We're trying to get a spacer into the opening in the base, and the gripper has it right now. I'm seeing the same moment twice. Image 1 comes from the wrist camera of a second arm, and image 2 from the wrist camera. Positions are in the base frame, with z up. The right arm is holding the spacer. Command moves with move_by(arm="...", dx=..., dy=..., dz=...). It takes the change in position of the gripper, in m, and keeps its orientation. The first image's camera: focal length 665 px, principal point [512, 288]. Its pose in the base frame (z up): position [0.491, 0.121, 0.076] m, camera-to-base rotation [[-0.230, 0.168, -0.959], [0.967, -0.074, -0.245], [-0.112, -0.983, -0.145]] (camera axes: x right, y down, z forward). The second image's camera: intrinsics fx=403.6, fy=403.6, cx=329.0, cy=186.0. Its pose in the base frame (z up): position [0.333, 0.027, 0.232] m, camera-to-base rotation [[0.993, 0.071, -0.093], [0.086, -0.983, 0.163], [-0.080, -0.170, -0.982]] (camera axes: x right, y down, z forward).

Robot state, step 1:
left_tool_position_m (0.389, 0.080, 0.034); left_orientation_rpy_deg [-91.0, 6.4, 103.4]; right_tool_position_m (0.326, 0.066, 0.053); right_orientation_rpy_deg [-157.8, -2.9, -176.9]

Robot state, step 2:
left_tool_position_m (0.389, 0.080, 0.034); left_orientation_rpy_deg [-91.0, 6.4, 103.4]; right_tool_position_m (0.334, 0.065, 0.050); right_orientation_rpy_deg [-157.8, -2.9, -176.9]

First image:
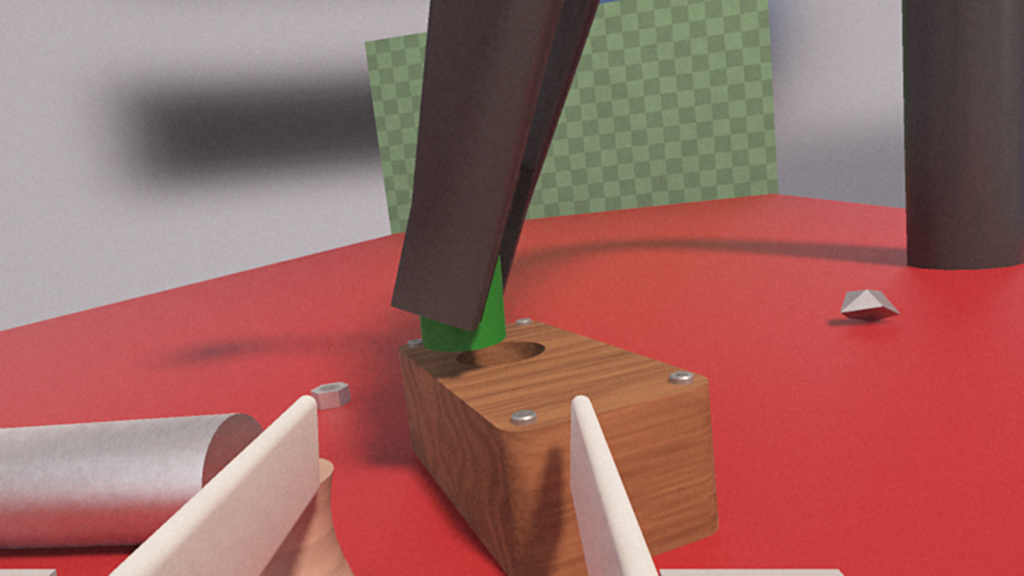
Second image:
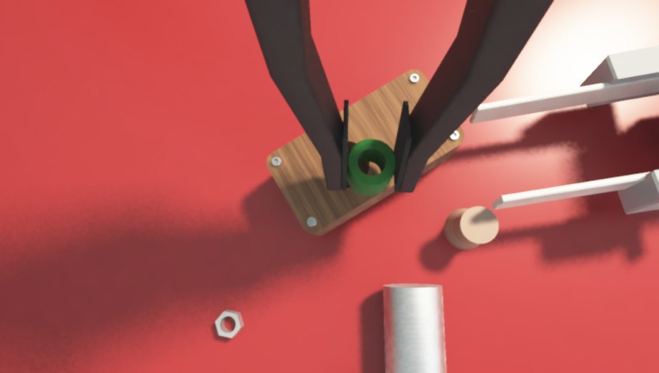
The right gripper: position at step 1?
(0.326, 0.066, 0.053)

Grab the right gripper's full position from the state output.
(0.334, 0.065, 0.050)

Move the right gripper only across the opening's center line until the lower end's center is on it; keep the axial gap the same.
move_by(arm="right", dx=-0.012, dy=0.006, dz=0.000)

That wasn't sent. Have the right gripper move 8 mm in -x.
move_by(arm="right", dx=-0.008, dy=0.000, dz=0.000)
